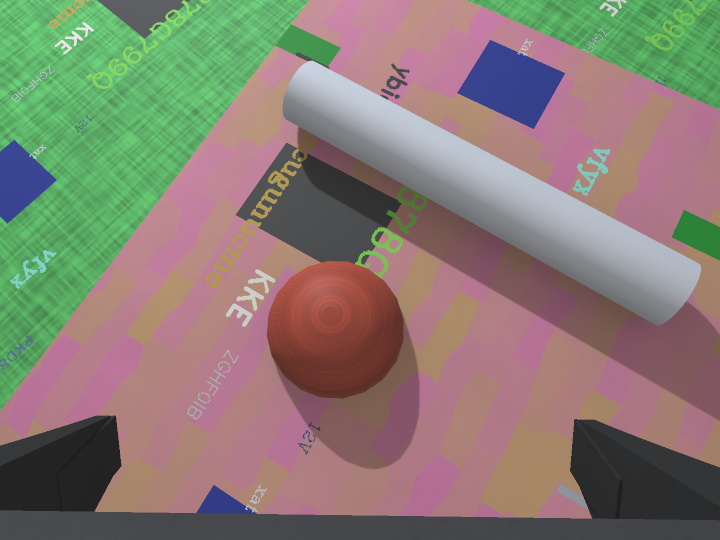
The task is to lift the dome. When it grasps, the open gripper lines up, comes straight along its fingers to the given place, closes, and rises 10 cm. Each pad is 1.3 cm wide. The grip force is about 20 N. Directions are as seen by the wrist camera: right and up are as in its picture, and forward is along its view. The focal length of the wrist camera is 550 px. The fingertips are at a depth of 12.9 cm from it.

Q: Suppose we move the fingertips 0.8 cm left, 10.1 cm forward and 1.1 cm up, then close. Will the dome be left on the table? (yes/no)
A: yes

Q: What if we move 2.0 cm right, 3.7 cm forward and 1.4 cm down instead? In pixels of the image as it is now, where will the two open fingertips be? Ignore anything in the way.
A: (237, 449) and (590, 453)

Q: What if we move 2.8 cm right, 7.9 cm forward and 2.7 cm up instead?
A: (282, 305) and (564, 305)
